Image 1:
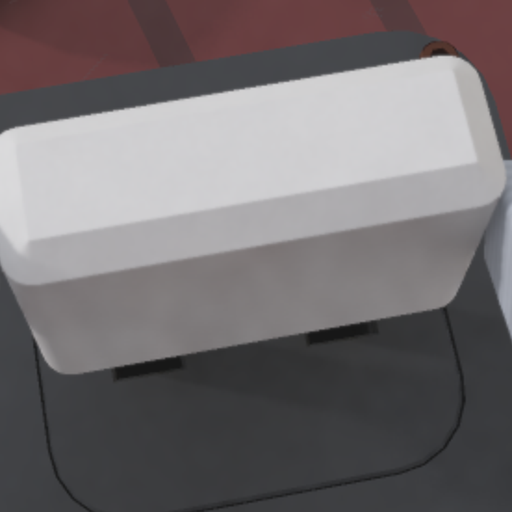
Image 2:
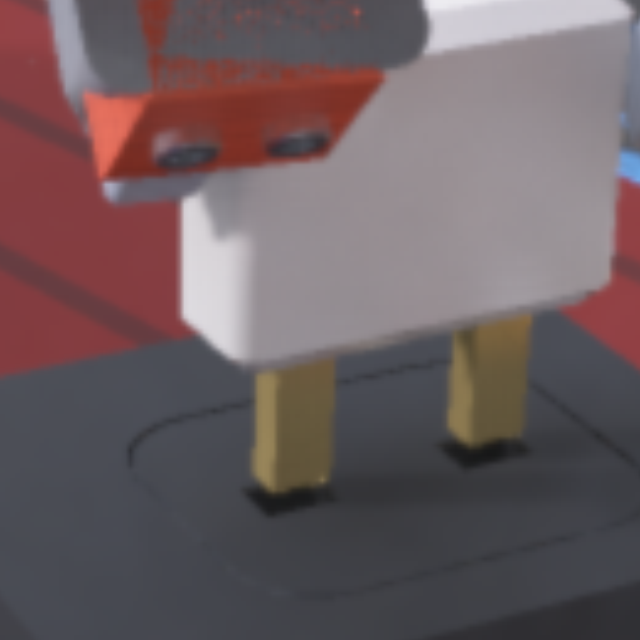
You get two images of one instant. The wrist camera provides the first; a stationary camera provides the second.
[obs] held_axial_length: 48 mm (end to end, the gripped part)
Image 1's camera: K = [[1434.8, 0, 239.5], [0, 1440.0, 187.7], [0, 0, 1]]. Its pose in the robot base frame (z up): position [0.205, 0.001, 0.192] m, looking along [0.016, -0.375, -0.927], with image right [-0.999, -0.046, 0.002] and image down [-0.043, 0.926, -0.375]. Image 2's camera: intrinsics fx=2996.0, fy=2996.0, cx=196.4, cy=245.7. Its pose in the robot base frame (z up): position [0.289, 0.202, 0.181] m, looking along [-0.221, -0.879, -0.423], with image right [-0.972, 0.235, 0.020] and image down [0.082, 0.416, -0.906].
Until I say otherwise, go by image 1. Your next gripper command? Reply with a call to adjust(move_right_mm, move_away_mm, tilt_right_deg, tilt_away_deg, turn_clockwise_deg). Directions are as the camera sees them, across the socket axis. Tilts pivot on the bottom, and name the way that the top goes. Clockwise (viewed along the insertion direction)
adjust(-0.2, -0.4, 0, 0, 0)

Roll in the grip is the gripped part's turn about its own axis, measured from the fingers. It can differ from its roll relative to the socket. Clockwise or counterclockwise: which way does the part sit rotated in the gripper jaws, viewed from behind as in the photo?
Counterclockwise

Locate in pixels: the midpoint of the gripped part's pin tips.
(244, 326)

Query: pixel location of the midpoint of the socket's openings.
(242, 333)

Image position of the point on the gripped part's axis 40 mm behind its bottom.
(245, 192)

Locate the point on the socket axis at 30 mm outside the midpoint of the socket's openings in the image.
(243, 242)

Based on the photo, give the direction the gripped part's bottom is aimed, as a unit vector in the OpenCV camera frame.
[0.00, 0.38, 0.93]

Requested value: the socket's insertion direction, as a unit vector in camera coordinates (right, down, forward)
[0.00, 0.38, 0.93]

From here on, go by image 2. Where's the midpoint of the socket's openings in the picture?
(389, 470)

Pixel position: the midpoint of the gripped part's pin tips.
(390, 457)

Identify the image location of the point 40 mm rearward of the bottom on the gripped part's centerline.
(409, 81)

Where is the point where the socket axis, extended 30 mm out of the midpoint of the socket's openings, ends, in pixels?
(403, 193)

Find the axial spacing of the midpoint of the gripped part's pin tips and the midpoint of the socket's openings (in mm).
1.2 mm

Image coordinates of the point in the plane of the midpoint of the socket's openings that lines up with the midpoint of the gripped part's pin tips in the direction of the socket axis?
(389, 468)

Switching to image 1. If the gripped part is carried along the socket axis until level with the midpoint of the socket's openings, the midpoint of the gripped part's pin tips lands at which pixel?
(244, 329)
